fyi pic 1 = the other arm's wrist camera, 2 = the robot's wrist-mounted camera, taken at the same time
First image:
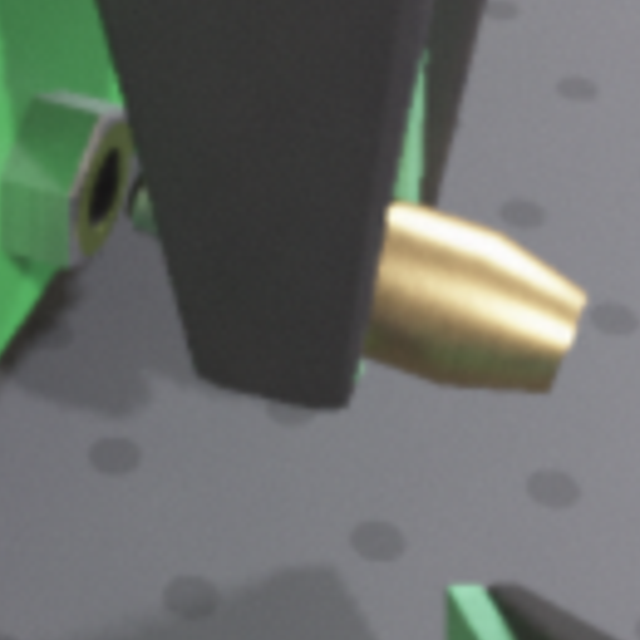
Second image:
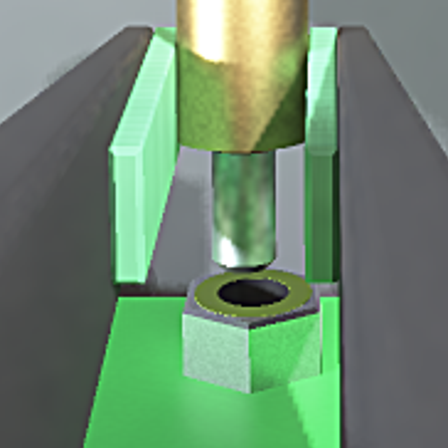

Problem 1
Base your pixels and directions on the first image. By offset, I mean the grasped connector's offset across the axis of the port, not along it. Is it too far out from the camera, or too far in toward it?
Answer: Too far out from the camera, 0.6 mm.
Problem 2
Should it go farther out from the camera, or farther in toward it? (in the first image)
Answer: Farther in toward the camera, 0.6 mm.
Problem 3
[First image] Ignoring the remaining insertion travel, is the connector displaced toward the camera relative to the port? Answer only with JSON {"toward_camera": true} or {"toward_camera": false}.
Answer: {"toward_camera": false}
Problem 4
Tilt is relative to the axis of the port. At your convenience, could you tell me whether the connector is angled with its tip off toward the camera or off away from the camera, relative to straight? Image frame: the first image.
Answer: Toward
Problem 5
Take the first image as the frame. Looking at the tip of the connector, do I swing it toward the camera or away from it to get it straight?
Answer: Away
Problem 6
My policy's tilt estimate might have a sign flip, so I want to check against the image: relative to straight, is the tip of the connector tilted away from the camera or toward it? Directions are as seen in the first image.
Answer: The tip is tilted toward the camera.
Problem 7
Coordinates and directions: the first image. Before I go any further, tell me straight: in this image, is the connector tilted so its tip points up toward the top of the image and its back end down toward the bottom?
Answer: Yes
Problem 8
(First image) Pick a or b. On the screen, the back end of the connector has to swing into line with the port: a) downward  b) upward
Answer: b
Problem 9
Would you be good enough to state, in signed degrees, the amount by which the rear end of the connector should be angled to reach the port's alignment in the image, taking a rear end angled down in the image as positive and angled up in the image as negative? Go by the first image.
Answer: -4°
